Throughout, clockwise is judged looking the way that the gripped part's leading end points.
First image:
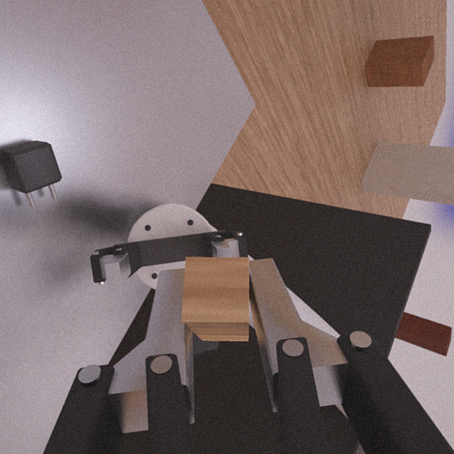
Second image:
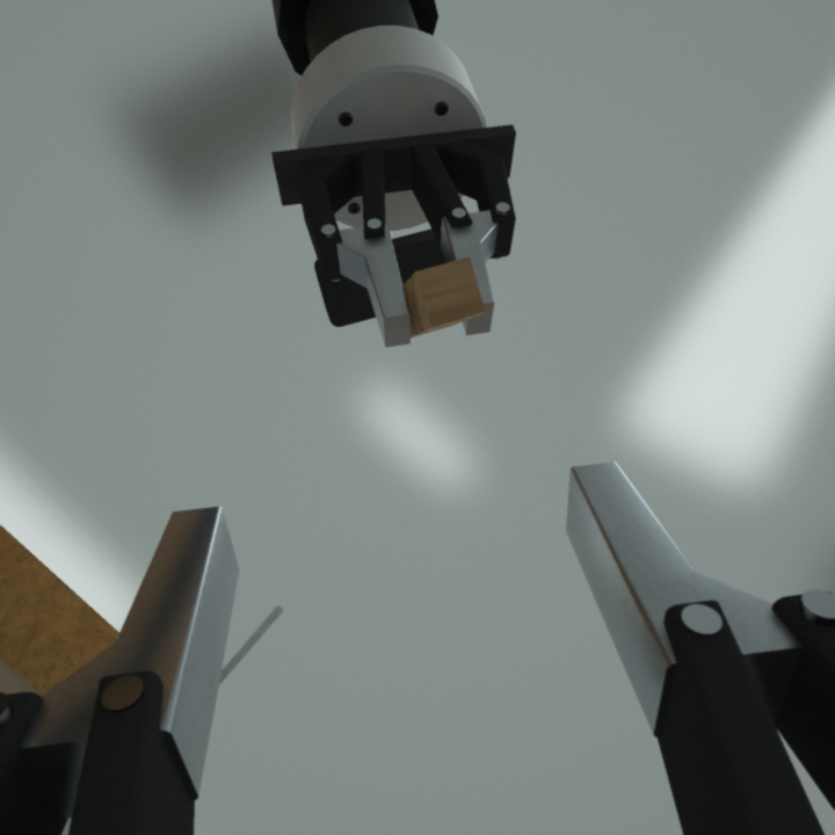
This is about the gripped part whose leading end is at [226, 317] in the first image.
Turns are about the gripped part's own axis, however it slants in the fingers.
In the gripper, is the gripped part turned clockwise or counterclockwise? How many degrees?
clockwise, 8 degrees
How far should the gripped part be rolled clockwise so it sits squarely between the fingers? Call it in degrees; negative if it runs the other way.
-8
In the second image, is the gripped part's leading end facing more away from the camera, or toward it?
toward
